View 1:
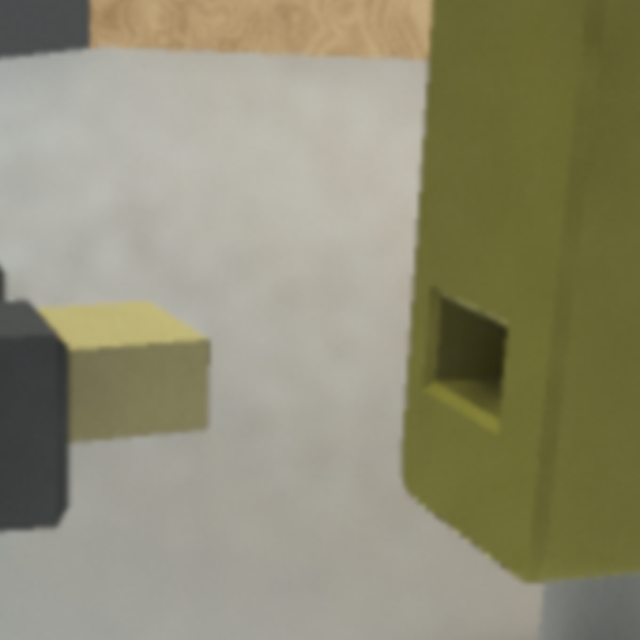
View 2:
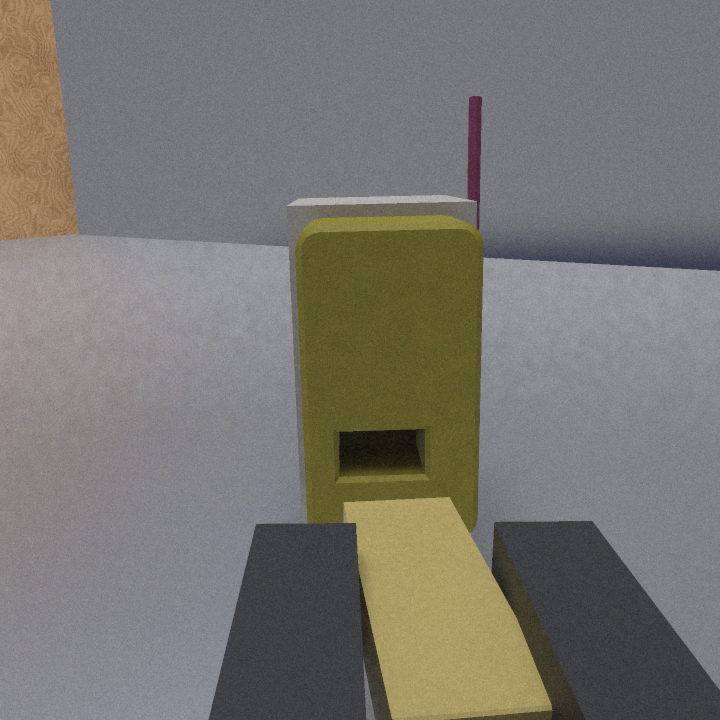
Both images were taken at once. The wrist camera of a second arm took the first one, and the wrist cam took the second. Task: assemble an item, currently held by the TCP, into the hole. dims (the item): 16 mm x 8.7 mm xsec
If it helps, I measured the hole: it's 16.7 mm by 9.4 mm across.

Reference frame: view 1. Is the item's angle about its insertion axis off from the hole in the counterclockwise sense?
No.
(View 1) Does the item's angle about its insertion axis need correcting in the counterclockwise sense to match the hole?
Yes.
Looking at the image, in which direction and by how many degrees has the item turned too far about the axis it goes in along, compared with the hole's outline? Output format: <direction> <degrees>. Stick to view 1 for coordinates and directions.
clockwise 2
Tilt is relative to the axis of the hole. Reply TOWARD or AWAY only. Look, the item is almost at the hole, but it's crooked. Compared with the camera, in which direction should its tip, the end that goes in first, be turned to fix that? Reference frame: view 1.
TOWARD
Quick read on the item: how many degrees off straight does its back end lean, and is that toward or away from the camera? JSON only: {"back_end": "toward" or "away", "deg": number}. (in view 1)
{"back_end": "toward", "deg": 5}
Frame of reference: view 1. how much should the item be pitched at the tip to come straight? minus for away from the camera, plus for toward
+5°
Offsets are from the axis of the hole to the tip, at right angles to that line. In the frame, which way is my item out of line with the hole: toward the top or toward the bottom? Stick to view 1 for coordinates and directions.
top
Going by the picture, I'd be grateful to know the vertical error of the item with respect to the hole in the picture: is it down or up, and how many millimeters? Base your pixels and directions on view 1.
Up, 1 mm
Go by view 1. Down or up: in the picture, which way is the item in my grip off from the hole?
up
